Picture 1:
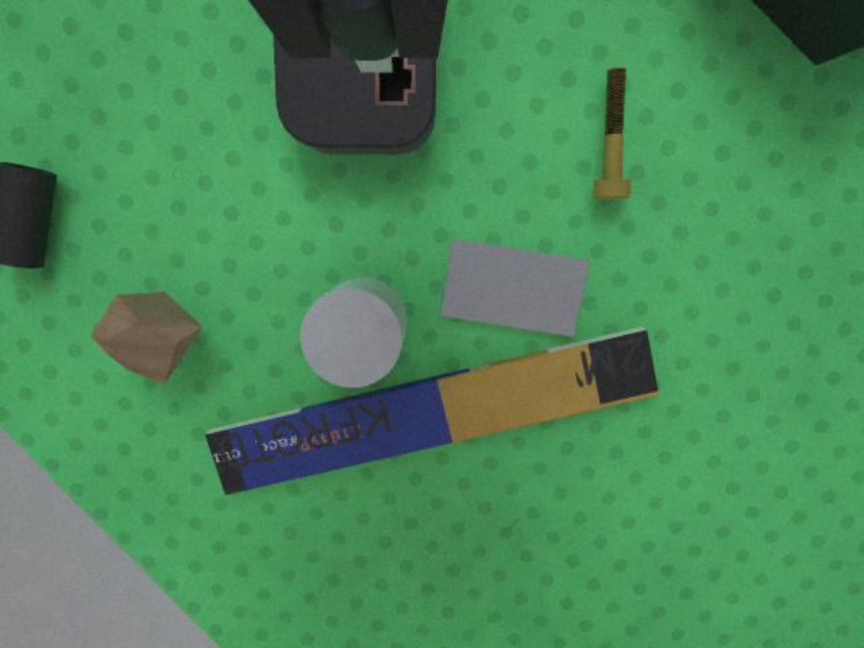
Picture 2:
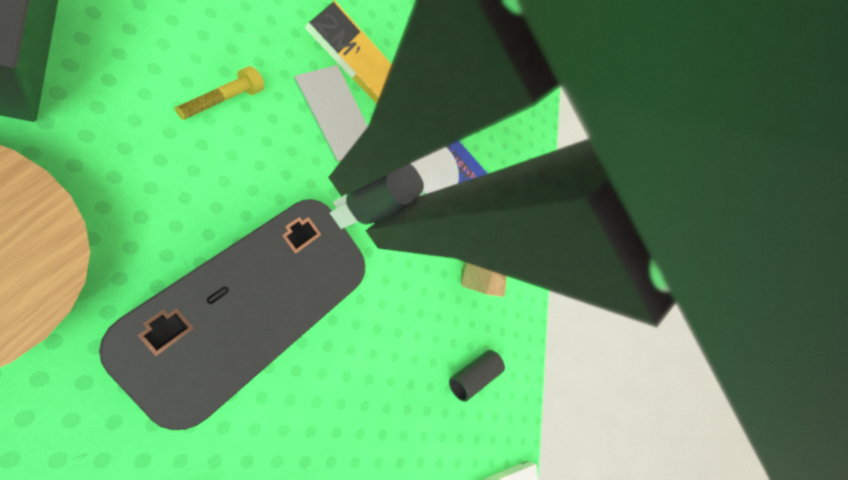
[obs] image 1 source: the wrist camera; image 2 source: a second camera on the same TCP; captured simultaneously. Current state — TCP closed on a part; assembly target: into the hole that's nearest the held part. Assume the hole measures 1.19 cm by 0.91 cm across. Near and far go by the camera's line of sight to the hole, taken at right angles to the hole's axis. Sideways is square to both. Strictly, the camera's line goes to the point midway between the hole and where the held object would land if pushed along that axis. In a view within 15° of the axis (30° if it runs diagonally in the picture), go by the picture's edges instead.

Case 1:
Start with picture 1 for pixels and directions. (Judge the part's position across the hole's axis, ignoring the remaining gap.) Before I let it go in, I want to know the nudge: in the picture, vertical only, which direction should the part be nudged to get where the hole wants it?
Up

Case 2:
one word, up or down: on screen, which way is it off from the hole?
down

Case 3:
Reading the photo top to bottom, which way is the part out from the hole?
Toward the bottom
